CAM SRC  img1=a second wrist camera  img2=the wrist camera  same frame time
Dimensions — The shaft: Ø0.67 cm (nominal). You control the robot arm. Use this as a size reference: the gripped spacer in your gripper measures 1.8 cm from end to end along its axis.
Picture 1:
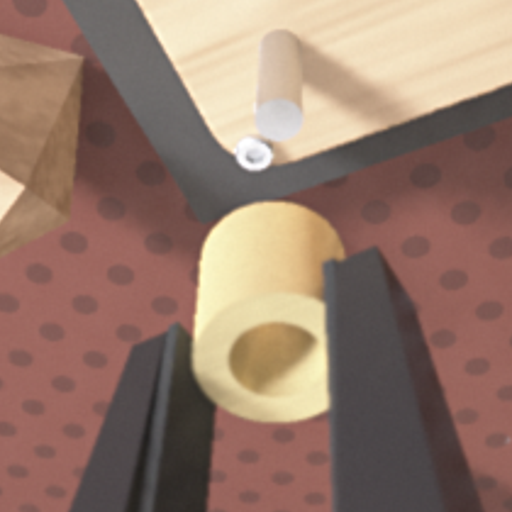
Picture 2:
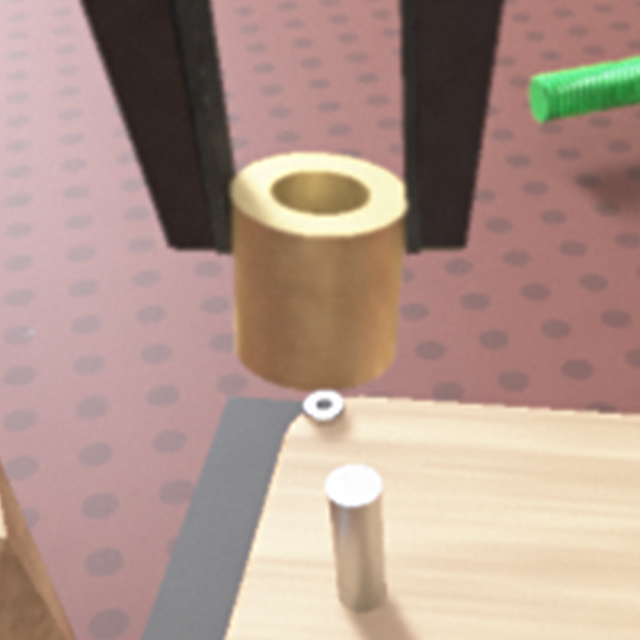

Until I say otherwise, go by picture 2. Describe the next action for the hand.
Swing the gripped spacer's rear end 6.0° left and 4.6° to the near side, pivoting on its leading end. Move the gripped spacer 3.0 mm right and 3.4 mm to the far side. Then slide it straight on.
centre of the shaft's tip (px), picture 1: (278, 120)
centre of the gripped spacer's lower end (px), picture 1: (273, 262)
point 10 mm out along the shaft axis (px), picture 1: (277, 161)
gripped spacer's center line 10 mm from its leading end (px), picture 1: (274, 313)
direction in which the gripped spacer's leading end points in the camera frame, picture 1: [0.01, -0.53, 0.85]
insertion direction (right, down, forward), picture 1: [0.04, -0.63, 0.77]
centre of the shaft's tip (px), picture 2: (354, 484)
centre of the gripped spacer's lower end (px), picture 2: (315, 347)
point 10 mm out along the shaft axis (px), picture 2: (349, 425)
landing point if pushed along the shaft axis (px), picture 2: (331, 506)
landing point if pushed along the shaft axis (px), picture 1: (276, 147)
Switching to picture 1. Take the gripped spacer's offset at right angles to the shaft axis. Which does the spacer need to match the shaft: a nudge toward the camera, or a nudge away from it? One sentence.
It needs a nudge toward the camera.
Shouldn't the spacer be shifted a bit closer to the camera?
Yes
